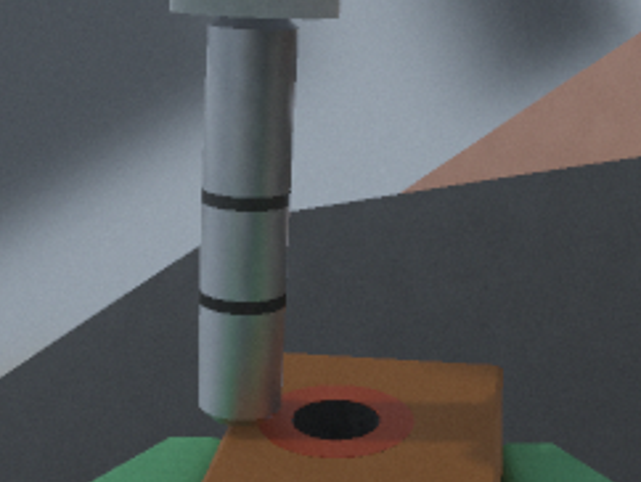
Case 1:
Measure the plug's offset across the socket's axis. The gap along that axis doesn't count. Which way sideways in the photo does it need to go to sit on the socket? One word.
right
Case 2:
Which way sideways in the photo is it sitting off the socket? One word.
left
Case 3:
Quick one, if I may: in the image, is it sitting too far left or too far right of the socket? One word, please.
left
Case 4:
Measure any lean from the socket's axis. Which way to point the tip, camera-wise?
Away from the camera.
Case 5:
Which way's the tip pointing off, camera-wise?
Toward the camera.
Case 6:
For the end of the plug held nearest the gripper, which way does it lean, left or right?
right
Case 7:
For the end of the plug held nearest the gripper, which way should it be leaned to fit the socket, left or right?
left
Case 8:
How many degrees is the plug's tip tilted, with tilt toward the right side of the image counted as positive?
-3°
